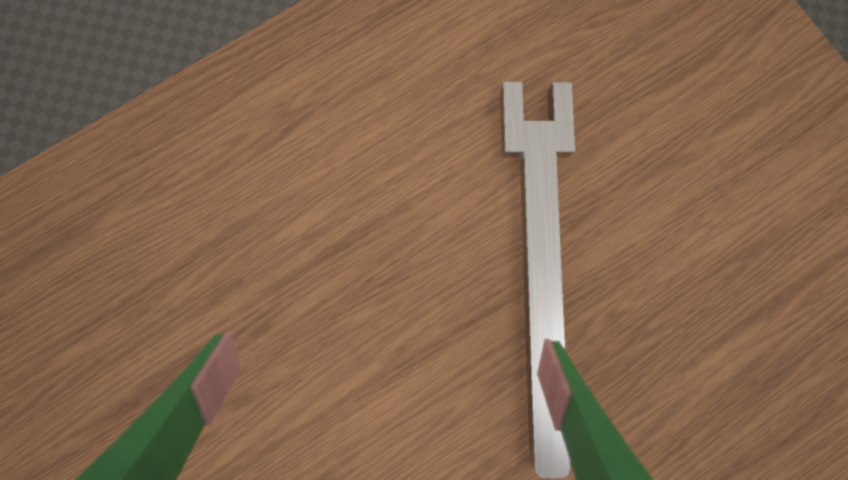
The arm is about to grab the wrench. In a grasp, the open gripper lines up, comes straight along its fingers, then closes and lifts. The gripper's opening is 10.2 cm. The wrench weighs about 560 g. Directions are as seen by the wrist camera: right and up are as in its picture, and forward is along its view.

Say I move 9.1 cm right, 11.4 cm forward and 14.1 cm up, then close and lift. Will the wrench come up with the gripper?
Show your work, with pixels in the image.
Open fingertips: [469, 74] and [631, 78]
Their height above the table: 2.8 cm
Way in: clear.
Between the pads: nothing. They close 1.4 cm short of it.
Answer: No.
